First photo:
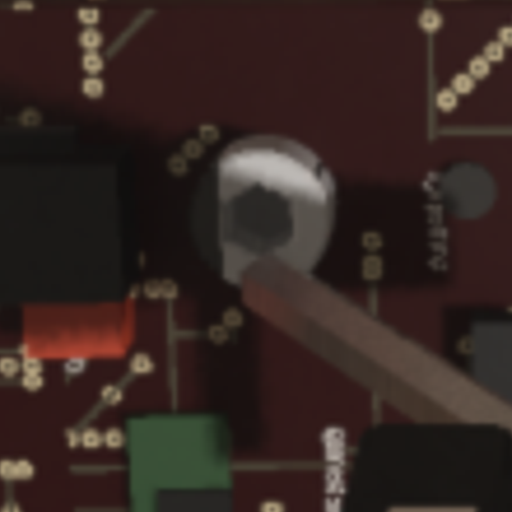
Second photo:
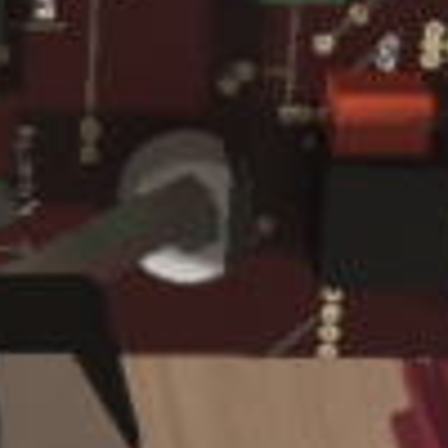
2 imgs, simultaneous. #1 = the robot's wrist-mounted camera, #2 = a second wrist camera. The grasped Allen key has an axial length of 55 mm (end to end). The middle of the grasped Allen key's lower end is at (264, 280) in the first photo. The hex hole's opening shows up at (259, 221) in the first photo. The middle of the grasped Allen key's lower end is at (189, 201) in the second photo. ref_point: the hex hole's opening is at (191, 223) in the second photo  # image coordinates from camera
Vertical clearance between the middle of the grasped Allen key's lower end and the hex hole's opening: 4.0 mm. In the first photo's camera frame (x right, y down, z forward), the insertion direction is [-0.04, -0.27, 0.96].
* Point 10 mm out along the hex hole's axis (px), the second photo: (202, 276)
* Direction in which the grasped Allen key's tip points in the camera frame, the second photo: [0.55, -0.25, 0.80]
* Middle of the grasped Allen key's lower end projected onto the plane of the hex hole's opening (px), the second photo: (185, 181)
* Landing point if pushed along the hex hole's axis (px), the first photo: (269, 268)

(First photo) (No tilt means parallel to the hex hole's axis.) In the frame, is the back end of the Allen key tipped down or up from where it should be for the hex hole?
down

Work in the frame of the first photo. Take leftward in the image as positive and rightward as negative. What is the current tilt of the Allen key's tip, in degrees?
31°

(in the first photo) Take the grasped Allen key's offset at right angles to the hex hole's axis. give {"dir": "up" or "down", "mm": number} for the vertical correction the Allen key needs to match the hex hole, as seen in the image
{"dir": "up", "mm": 3.8}

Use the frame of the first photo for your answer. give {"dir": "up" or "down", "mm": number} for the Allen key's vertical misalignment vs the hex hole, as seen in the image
{"dir": "down", "mm": 3.8}
